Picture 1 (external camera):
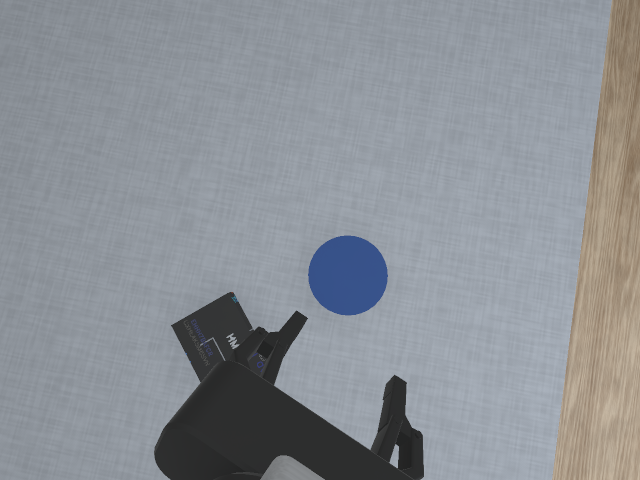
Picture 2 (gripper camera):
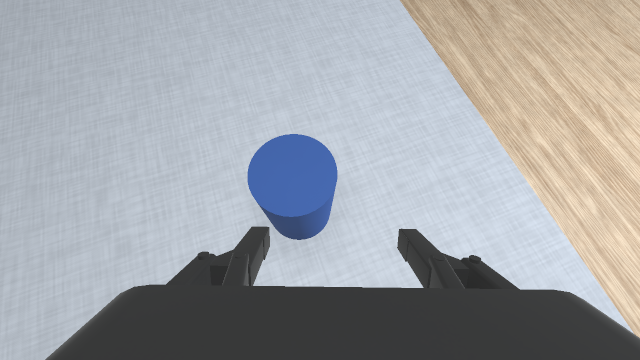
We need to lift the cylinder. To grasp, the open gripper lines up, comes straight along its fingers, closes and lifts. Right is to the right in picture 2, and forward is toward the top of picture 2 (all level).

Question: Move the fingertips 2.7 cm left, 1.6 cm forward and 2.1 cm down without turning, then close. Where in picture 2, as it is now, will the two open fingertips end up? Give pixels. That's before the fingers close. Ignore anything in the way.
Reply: [235, 217] and [345, 219]

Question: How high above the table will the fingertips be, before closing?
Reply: 9.1 cm

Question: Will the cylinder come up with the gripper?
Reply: No

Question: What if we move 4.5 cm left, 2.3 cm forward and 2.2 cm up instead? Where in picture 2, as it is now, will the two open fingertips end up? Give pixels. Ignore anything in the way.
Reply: [178, 183] and [319, 185]

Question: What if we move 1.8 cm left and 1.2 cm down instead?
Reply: [242, 239] and [361, 241]

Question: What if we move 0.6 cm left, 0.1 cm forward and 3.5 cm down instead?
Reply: [269, 243] and [374, 244]

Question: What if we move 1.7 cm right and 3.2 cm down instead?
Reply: [303, 244] and [409, 246]

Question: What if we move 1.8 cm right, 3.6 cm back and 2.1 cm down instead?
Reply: [302, 304] and [425, 305]

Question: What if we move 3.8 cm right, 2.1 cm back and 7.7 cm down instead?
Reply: [330, 279] and [419, 281]

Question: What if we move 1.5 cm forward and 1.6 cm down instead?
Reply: [275, 216] and [388, 218]

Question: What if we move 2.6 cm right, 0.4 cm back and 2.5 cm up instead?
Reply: [316, 236] and [469, 238]
